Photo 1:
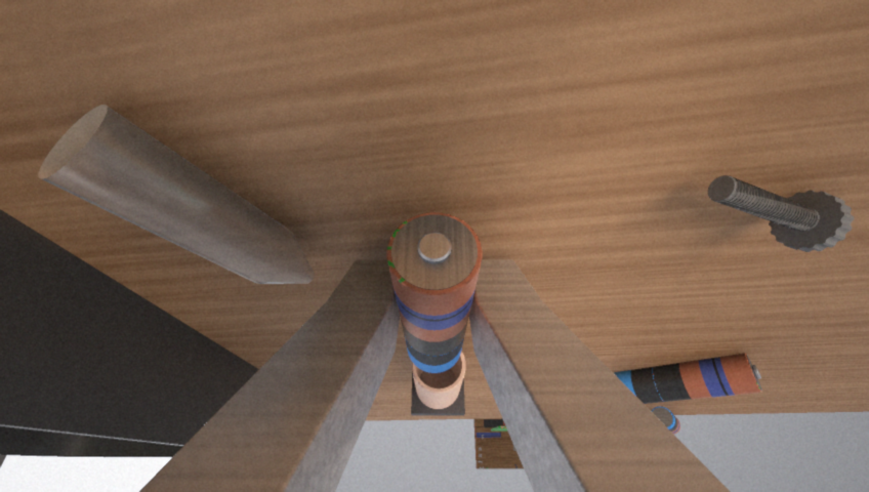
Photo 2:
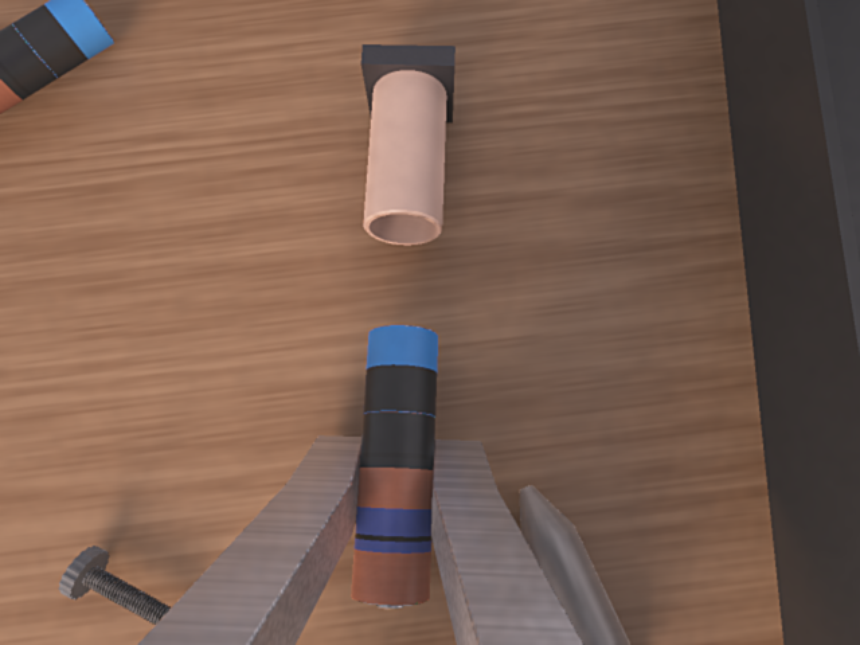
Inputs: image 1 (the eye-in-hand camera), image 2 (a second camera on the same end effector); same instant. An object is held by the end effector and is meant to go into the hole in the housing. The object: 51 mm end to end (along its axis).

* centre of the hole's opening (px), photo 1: (438, 364)
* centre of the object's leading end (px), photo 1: (434, 345)
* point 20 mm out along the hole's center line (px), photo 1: (439, 346)
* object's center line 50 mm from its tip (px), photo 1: (434, 250)
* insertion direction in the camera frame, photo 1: [0.00, 0.51, 0.86]
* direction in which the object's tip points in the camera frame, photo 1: [0.00, 0.51, 0.86]
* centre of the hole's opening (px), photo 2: (402, 229)
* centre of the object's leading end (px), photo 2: (403, 333)
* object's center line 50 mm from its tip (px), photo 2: (390, 599)
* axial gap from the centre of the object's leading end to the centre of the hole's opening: 0.0238 m
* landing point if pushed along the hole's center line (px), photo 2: (408, 228)
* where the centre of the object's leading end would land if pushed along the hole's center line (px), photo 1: (434, 366)
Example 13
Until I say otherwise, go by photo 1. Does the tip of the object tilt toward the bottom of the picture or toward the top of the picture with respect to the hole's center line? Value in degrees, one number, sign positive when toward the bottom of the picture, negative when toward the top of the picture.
0
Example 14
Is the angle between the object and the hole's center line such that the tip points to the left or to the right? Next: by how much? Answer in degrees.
0 degrees
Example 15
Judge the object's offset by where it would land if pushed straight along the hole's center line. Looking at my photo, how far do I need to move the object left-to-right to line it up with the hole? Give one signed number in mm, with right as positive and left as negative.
+1.4 mm
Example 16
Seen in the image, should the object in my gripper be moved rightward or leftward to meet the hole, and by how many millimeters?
Rightward, 1.4 mm
